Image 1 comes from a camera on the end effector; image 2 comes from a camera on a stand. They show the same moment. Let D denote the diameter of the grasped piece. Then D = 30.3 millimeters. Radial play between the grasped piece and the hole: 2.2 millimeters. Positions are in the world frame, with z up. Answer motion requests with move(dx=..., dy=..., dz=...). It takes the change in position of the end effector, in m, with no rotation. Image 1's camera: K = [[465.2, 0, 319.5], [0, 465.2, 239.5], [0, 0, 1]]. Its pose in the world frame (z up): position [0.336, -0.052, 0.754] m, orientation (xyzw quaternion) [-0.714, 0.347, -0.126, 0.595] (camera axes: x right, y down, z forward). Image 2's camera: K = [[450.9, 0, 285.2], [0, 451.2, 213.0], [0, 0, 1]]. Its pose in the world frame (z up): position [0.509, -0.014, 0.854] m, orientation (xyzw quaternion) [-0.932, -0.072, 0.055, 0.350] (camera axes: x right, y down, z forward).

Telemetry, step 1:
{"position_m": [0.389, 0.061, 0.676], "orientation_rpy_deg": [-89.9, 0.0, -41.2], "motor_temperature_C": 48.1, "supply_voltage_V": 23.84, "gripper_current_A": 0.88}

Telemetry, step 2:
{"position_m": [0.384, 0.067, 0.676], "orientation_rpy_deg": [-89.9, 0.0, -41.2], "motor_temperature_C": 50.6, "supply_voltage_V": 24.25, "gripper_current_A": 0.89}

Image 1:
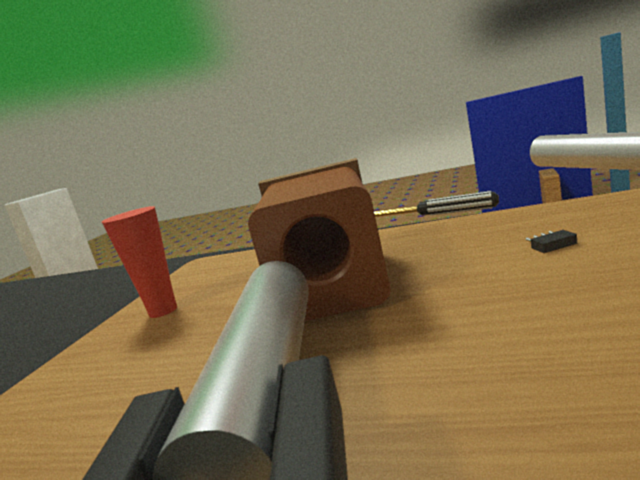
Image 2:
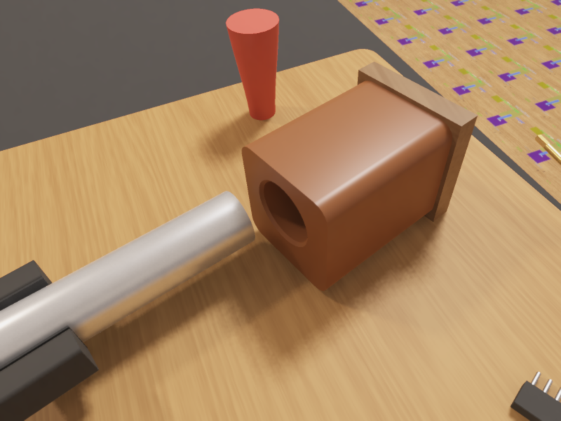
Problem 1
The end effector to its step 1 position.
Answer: move(dx=0.005, dy=-0.006, dz=0.000)
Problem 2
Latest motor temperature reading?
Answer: 50.6 C
